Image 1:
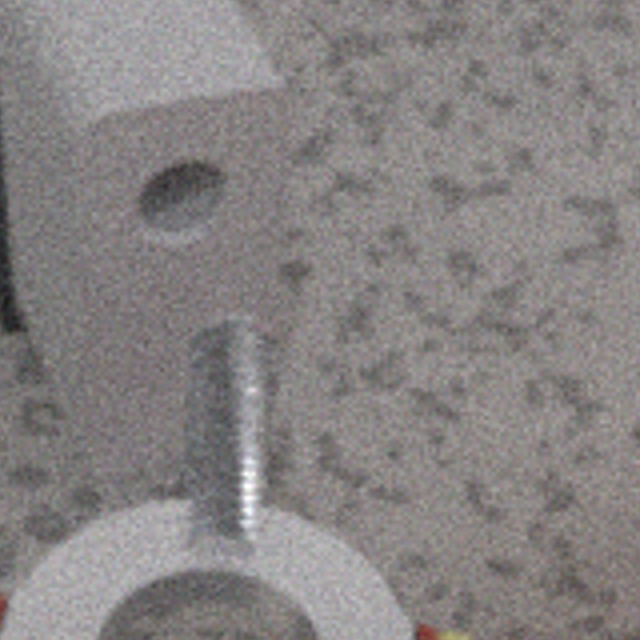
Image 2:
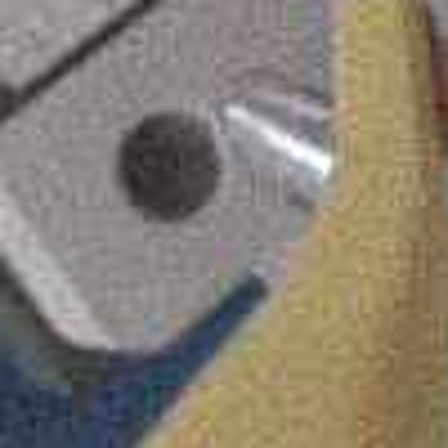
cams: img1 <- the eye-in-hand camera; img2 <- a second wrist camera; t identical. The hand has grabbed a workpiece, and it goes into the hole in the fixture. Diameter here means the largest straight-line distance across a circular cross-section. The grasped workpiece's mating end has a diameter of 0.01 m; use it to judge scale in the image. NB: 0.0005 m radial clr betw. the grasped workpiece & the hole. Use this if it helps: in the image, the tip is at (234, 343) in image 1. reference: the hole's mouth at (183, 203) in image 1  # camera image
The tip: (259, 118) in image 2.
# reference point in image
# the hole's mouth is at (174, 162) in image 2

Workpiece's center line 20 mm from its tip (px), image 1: (224, 474)
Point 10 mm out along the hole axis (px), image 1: (213, 260)
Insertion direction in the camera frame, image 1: [-0.40, -0.78, 0.47]
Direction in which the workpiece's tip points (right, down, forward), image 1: [0.00, -0.81, 0.58]
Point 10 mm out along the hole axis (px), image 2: (195, 154)
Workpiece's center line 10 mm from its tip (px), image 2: (310, 148)
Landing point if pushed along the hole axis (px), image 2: (214, 136)
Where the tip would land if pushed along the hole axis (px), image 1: (178, 235)
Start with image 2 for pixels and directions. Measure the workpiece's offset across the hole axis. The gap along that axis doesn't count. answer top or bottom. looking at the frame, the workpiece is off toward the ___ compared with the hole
top
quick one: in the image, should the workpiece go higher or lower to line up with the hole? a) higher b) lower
b
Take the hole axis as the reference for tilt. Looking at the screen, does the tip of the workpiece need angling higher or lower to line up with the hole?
Lower
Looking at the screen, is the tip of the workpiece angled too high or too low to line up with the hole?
Too high
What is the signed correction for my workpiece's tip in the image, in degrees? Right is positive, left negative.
14°
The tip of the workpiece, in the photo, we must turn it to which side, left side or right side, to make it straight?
right
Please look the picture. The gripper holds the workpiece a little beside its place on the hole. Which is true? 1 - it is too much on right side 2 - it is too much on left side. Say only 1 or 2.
1
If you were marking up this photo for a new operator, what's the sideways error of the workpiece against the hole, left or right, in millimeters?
Right, 4.2 mm
